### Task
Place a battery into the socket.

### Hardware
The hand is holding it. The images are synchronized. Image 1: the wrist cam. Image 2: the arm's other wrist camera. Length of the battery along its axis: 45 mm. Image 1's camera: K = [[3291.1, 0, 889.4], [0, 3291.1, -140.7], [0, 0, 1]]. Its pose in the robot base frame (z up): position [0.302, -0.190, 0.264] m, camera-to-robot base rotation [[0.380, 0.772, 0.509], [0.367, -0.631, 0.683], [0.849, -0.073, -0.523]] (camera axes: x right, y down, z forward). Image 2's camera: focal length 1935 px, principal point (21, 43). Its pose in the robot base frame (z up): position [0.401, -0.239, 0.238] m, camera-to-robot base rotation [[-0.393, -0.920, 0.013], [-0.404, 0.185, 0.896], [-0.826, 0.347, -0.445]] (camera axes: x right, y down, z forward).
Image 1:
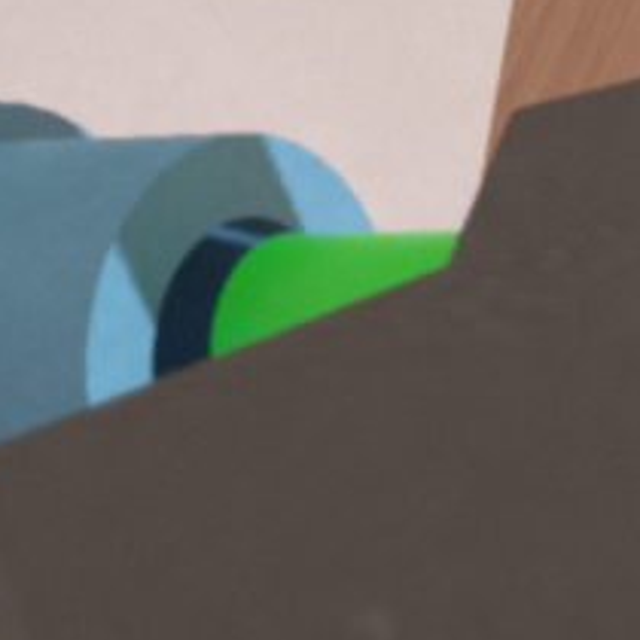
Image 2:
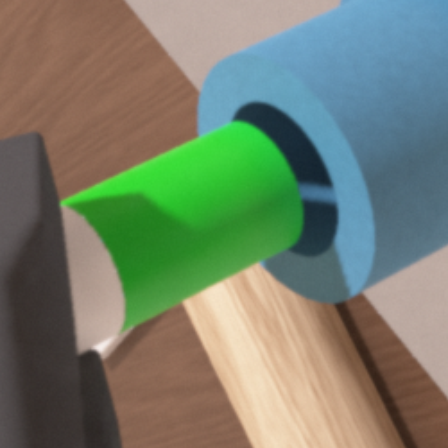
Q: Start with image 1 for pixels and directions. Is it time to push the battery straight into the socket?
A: Yes. It's lined up and straight, so push it straight in.
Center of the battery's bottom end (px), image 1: (284, 348)
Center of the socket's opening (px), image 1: (251, 357)
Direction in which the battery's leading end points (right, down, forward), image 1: [-0.85, 0.08, 0.52]
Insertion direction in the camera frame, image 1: [-0.85, 0.07, 0.52]
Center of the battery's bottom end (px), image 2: (261, 183)
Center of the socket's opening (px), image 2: (281, 179)
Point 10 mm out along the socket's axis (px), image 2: (178, 230)
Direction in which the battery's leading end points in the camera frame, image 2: [0.83, -0.35, 0.44]
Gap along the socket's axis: 1.2 mm
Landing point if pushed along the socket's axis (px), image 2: (274, 177)
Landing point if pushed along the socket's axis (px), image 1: (264, 348)

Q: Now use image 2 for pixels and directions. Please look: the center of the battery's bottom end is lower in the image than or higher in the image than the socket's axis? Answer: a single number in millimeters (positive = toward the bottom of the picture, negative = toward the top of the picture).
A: -0.4

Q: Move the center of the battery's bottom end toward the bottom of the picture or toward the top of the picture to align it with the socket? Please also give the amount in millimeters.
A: Down, 0.4 mm
